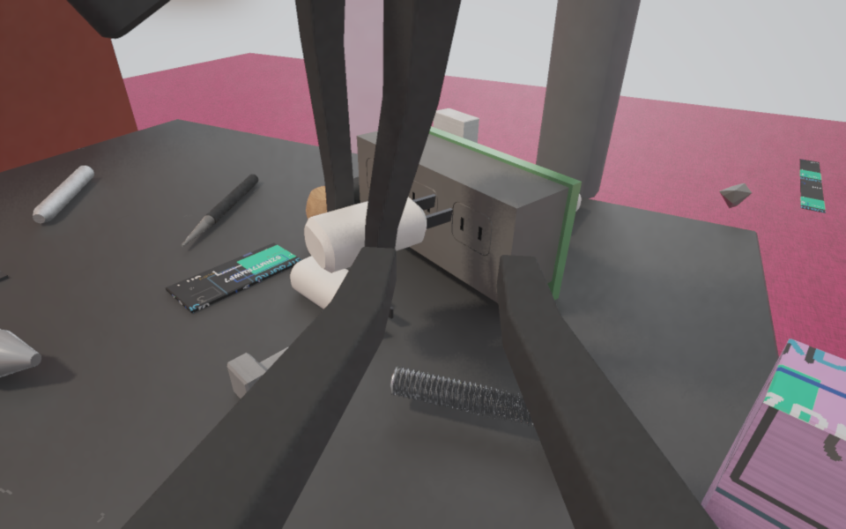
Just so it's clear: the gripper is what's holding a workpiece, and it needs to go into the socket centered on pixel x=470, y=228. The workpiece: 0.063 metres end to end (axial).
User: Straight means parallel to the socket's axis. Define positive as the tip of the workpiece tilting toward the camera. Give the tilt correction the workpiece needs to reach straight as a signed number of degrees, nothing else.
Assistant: -4

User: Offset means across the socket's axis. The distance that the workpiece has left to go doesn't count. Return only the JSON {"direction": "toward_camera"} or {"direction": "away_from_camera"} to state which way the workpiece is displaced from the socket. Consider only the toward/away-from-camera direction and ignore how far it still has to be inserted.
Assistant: {"direction": "toward_camera"}

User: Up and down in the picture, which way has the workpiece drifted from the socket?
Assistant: Up

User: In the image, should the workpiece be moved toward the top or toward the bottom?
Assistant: Bottom

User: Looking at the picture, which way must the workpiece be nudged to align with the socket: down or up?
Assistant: Down

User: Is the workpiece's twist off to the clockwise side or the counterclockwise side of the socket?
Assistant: clockwise

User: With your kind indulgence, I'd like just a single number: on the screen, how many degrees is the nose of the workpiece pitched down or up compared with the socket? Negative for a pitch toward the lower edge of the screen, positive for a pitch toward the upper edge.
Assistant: -2°

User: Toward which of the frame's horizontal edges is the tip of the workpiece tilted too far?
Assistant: Toward the bottom edge
